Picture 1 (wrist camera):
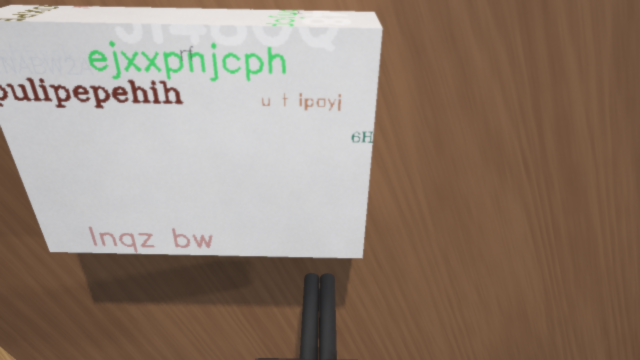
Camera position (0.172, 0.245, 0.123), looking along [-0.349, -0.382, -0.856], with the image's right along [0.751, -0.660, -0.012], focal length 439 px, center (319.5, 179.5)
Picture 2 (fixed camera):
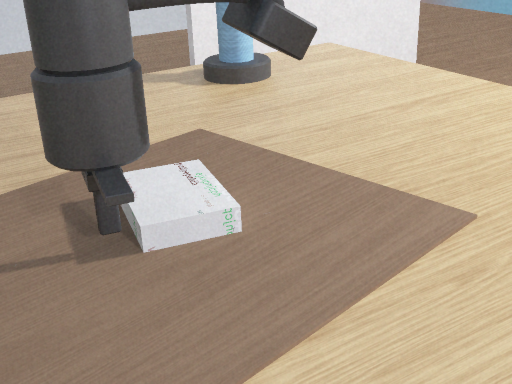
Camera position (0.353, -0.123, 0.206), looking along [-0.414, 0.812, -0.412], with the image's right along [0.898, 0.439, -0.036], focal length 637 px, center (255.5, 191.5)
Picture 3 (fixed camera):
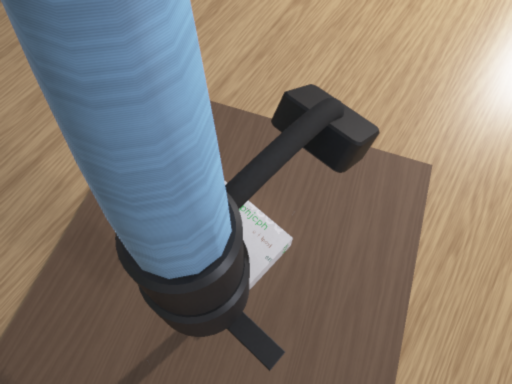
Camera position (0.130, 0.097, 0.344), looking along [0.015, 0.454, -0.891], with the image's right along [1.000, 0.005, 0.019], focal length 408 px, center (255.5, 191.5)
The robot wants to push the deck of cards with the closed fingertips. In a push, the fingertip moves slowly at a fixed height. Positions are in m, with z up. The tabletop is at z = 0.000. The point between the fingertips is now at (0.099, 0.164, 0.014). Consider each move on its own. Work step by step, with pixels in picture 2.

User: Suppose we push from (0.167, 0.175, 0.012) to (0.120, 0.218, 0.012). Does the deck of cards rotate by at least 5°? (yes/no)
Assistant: Center of mass: (174, 201)
Path: (209, 245) to (181, 205)
Looking along the push, its line passes 0.002 m right of the center of mass.
That leaves almost no lever to turn it.
Answer: no

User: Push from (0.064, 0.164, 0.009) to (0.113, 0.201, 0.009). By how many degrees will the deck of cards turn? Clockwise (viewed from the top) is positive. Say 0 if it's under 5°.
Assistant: Center of mass: (174, 201)
Path: (70, 228) to (160, 218)
Looking along the push, its line passes 0.024 m right of the center of mass.
Pushing on the right turns it counterclockwise.
Answer: -19
